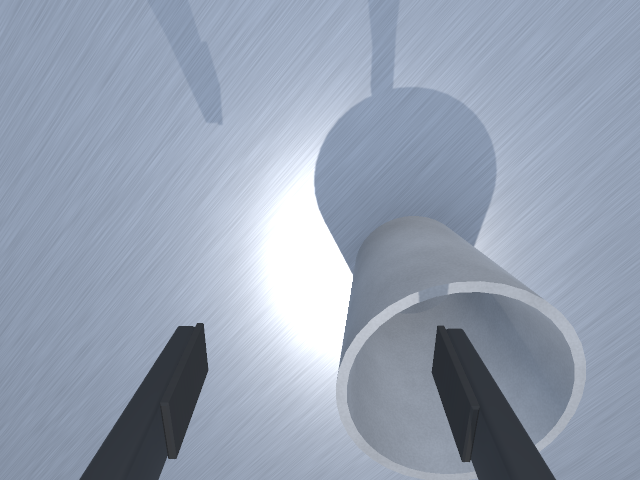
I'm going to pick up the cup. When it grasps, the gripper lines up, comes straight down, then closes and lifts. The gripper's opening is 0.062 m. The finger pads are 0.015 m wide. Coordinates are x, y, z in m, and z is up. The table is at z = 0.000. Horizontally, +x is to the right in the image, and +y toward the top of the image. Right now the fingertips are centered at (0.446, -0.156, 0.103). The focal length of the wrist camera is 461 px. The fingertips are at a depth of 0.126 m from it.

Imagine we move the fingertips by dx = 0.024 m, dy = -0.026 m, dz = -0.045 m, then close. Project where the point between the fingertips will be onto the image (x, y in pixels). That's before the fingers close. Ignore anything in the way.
(384, 335)

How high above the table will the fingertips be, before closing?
0.058 m

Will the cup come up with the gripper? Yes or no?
Yes

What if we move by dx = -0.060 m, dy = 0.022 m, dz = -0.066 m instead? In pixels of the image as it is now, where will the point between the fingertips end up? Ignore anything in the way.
(166, 198)

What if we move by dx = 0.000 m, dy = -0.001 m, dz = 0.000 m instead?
(320, 350)

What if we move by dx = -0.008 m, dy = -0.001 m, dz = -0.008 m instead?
(291, 333)

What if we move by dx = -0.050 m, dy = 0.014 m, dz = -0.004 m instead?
(135, 293)

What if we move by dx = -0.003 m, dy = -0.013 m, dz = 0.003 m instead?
(309, 391)

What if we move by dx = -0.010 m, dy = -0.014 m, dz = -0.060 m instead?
(295, 288)

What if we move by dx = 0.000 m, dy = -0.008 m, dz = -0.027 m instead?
(320, 319)

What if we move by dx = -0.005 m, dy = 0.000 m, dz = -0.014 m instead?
(303, 320)
